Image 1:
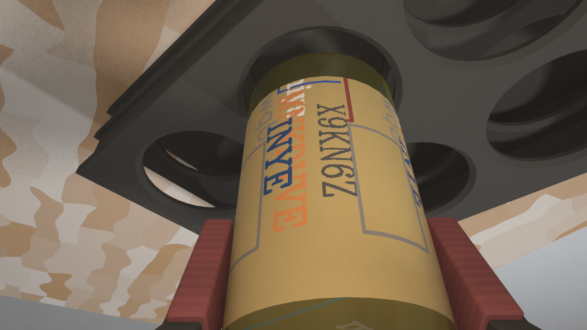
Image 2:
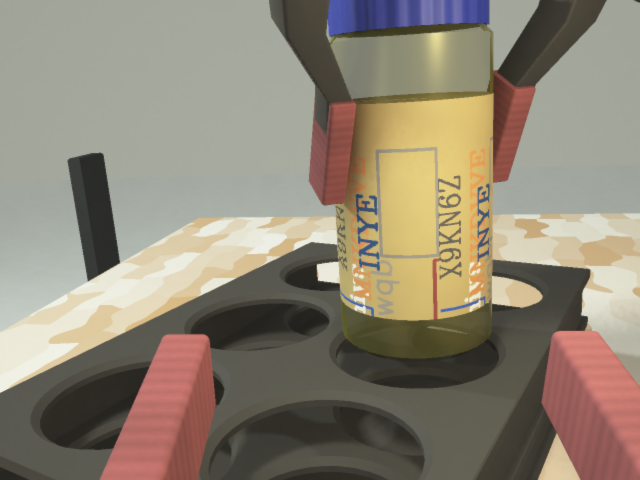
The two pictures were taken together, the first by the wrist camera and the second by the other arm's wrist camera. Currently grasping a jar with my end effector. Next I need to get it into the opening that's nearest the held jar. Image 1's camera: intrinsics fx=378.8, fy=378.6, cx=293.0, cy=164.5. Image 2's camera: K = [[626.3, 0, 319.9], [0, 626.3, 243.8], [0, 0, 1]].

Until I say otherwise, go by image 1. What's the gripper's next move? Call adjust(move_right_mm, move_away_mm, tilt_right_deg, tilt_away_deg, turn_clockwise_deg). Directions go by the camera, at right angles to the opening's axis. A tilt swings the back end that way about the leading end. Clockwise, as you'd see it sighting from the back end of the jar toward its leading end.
adjust(0.0, 0.5, 0, 0, 0)
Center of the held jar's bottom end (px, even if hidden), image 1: (319, 111)
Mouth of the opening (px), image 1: (319, 102)
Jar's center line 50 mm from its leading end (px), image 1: (330, 252)
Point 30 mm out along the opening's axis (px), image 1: (323, 171)
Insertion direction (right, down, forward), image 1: [0.00, -0.74, 0.67]
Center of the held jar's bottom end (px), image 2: (416, 331)
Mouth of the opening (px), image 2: (415, 346)
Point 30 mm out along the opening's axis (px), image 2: (413, 252)
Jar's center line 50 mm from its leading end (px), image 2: (411, 169)
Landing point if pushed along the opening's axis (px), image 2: (416, 346)
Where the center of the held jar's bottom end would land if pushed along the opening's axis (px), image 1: (319, 101)
